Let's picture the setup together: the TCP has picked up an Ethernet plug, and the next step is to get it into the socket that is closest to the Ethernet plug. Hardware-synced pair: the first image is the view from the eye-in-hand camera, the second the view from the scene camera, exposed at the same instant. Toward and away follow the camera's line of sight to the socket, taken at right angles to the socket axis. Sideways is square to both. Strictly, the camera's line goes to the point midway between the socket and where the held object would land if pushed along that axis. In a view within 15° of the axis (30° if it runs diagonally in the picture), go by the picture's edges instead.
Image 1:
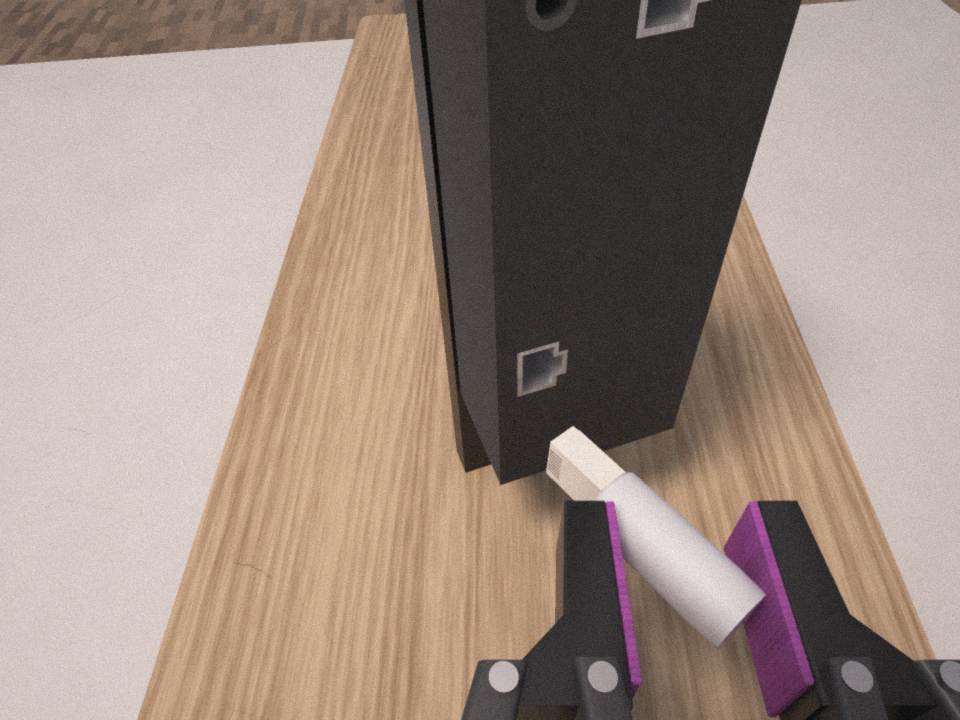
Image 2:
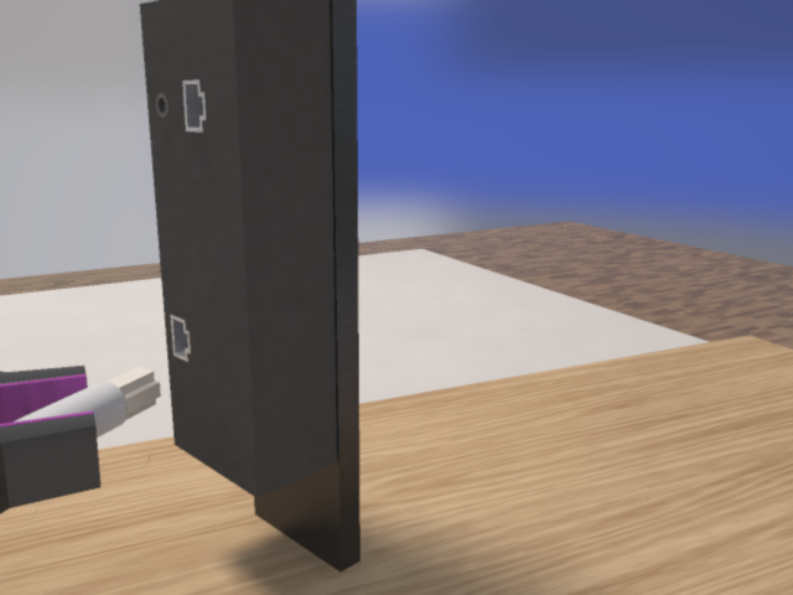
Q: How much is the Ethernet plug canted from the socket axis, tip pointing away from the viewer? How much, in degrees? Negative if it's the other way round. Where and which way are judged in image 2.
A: 18

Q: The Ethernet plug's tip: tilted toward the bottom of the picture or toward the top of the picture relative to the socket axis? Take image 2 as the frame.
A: Up

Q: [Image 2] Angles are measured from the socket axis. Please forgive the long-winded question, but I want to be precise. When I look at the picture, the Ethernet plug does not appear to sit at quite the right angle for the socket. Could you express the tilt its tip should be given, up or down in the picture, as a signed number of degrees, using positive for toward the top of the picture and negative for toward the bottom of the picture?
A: -8°

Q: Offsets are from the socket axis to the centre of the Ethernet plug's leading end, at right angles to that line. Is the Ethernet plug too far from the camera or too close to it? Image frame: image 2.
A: Too far from the camera, by 5 mm.

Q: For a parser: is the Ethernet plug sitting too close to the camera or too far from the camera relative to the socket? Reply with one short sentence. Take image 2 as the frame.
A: It is too far from the camera.

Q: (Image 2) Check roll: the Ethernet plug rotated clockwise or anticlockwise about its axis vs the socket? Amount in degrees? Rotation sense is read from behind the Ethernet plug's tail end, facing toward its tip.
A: Clockwise, 2°
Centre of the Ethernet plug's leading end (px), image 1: [558, 449]
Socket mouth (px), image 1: [537, 369]
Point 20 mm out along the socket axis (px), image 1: [577, 443]
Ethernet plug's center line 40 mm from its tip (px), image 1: [707, 589]
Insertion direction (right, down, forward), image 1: [-0.33, -0.70, 0.63]
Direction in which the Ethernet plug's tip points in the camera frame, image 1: [-0.63, -0.58, 0.52]
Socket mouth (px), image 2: [179, 338]
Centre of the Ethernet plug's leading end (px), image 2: [147, 385]
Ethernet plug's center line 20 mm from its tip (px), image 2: [99, 409]
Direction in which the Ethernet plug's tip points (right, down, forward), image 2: [0.43, -0.25, 0.87]
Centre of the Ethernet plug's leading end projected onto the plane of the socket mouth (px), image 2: [182, 375]
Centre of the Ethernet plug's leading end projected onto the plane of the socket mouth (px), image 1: [536, 407]
